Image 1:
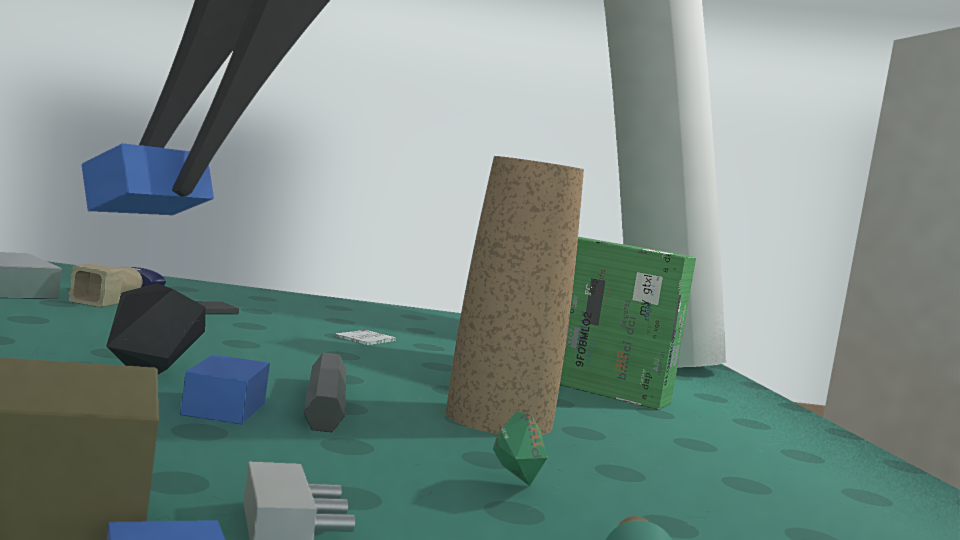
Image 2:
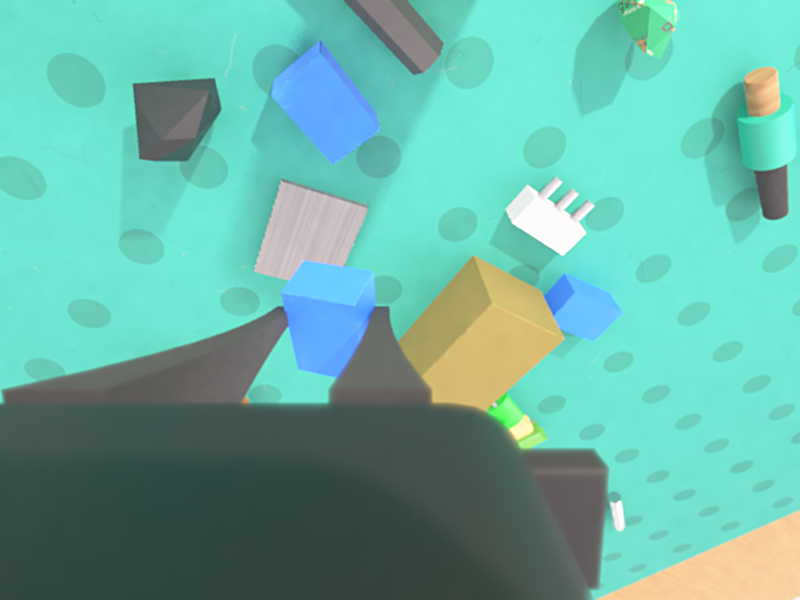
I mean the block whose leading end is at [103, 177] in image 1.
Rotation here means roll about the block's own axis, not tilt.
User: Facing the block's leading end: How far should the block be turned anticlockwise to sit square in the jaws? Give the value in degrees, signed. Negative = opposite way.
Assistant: -16

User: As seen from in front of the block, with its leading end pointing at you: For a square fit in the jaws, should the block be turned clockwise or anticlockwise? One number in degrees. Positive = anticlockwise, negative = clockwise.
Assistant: -16

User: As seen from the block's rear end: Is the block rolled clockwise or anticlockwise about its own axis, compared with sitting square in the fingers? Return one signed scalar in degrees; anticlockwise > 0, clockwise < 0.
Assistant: -16
